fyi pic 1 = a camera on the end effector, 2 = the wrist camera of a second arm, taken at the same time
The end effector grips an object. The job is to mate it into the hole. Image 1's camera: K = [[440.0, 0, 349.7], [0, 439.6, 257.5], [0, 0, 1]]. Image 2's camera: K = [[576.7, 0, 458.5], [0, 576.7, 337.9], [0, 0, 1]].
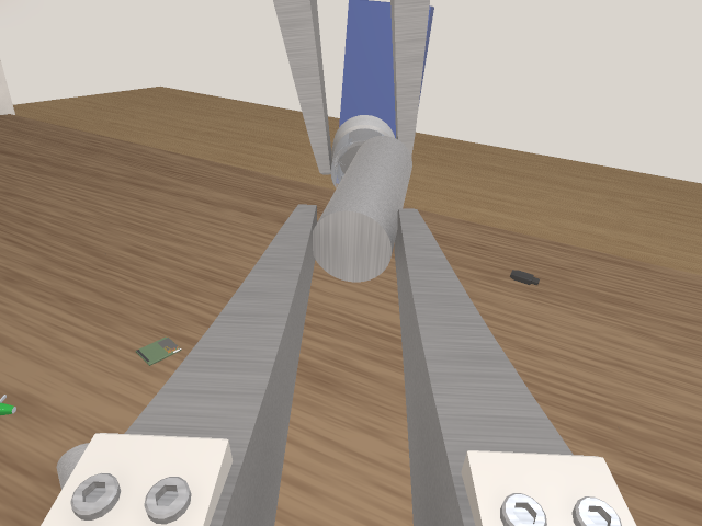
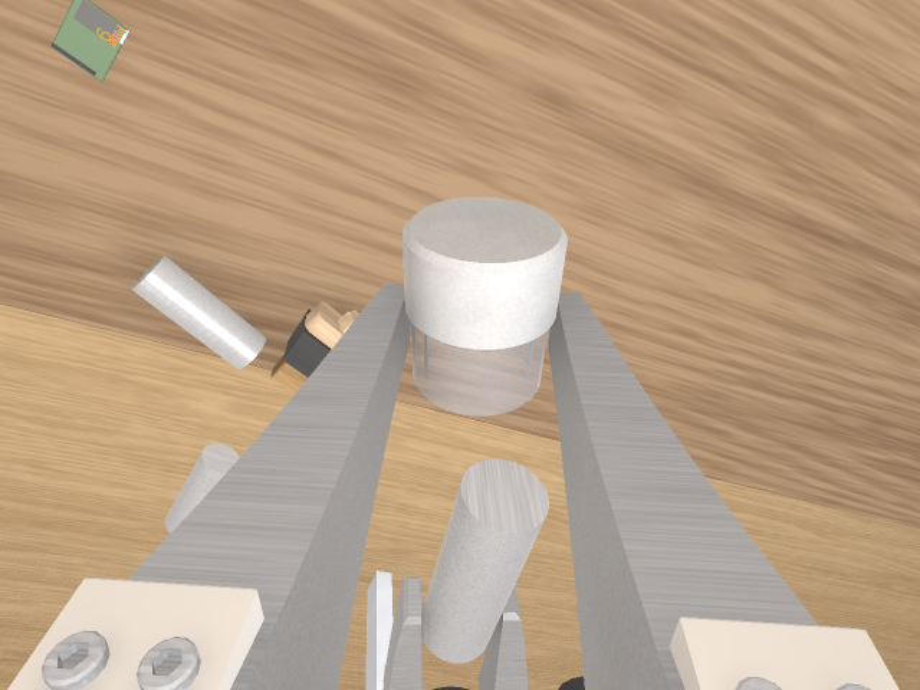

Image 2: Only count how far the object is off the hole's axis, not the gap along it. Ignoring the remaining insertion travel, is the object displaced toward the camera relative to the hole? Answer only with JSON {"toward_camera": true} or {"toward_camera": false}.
{"toward_camera": true}

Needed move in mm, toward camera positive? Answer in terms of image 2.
-16 mm

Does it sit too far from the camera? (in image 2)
No.

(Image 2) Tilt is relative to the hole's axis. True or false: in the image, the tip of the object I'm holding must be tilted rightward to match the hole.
False

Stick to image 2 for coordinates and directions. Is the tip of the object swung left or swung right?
It's swung right.

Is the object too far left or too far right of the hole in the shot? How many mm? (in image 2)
Right, 11 mm

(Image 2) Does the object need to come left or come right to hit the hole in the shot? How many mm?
Left, 11 mm
